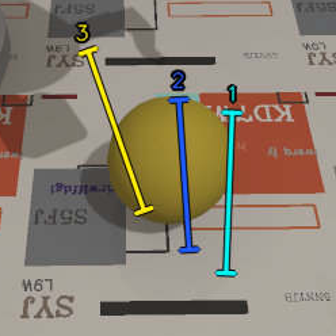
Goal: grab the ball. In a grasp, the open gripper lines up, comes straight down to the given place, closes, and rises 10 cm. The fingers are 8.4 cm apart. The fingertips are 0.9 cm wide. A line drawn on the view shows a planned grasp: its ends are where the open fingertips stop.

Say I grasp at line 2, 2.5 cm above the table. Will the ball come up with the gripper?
Yes
